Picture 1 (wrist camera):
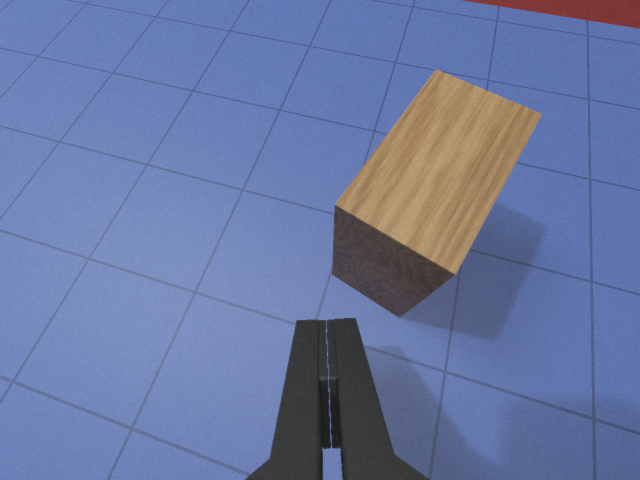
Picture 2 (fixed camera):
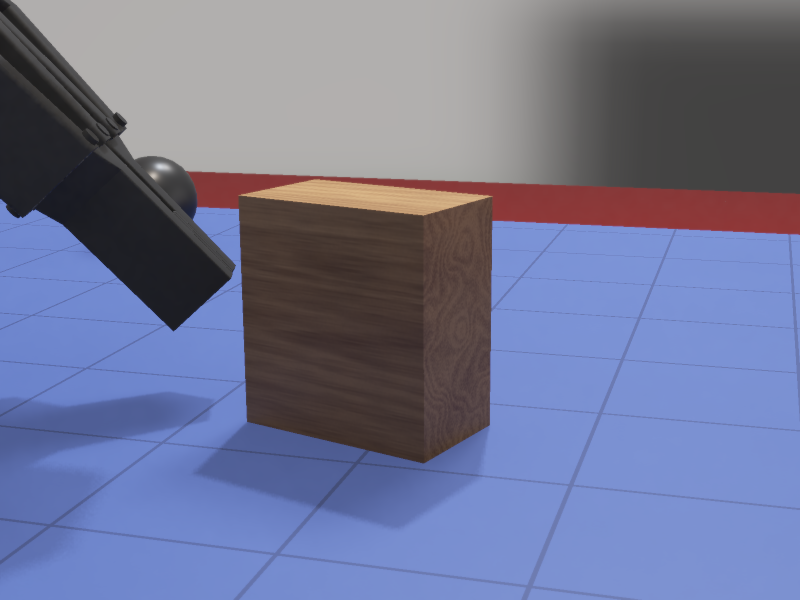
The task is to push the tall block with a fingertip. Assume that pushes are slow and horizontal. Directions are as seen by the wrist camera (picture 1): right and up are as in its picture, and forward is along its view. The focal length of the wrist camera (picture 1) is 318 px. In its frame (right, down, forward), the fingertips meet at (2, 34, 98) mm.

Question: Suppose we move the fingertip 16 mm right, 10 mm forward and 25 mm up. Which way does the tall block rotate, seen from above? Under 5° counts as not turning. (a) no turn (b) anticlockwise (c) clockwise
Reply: a

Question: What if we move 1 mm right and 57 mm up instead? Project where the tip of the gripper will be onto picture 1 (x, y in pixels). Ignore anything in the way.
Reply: (329, 164)

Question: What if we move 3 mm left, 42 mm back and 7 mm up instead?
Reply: (315, 391)

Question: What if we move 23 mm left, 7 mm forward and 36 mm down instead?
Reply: (258, 453)

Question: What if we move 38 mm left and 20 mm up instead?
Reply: (203, 284)

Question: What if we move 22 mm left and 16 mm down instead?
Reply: (256, 401)

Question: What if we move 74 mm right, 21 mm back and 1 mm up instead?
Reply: (637, 378)

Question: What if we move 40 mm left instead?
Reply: (196, 350)
